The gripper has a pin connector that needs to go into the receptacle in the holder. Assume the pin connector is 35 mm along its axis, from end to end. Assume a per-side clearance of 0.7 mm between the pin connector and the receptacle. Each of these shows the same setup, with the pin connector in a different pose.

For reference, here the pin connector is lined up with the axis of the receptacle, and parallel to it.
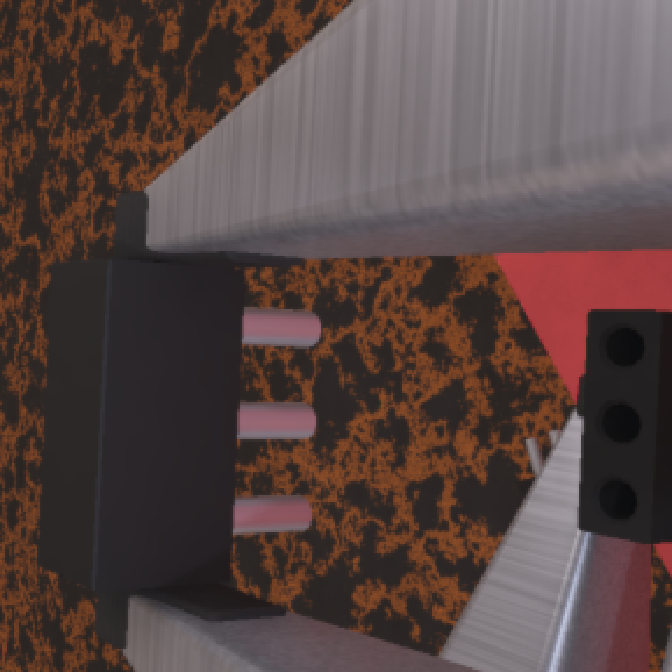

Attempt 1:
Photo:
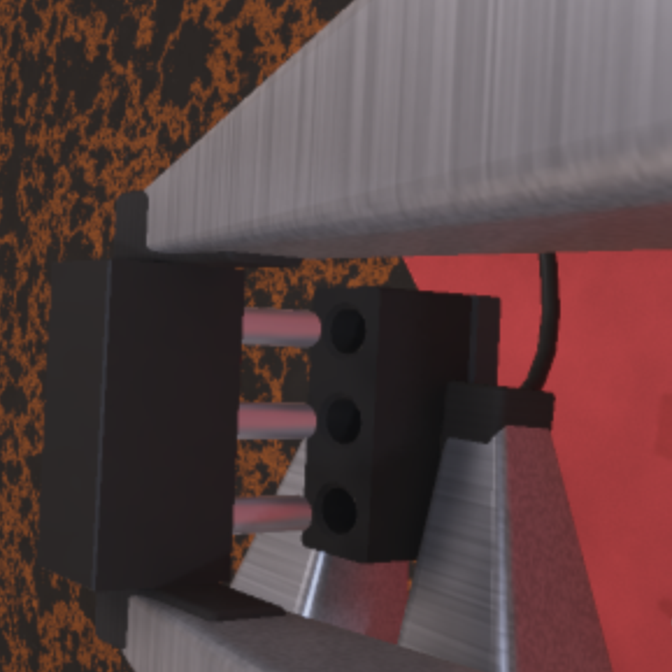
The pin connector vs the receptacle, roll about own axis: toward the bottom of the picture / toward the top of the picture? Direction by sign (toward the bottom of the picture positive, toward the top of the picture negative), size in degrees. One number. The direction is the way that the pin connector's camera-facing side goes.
0
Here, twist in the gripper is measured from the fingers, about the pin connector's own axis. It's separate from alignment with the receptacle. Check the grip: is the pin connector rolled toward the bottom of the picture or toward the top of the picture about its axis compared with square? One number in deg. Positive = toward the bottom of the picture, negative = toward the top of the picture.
0
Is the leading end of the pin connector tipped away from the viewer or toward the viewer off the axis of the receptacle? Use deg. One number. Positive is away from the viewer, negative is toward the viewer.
0
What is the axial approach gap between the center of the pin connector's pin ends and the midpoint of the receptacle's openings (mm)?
6.3

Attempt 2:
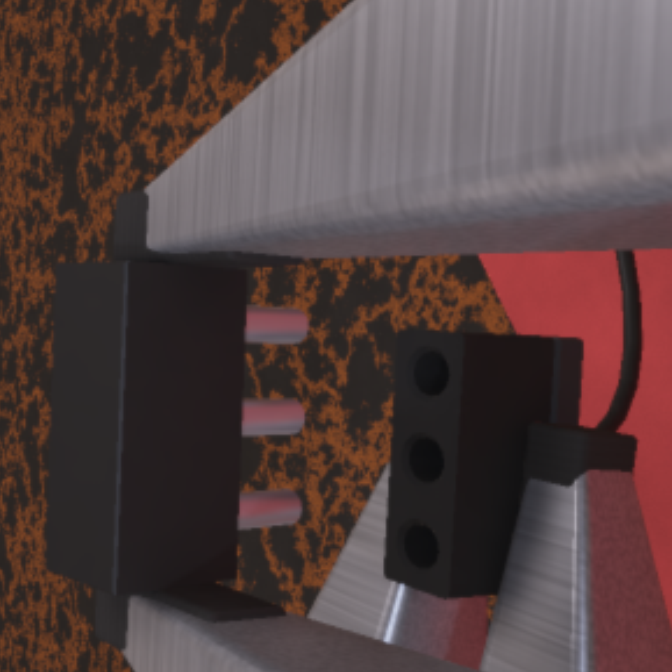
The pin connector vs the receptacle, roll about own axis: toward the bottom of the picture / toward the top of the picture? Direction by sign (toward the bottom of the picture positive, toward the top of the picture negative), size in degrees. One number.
-1
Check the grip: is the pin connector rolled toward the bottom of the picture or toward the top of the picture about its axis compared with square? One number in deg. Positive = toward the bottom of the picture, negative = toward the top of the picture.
0
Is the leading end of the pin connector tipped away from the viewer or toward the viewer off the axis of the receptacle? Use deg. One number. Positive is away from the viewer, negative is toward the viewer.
10
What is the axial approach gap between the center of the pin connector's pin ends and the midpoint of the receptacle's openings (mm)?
20.5
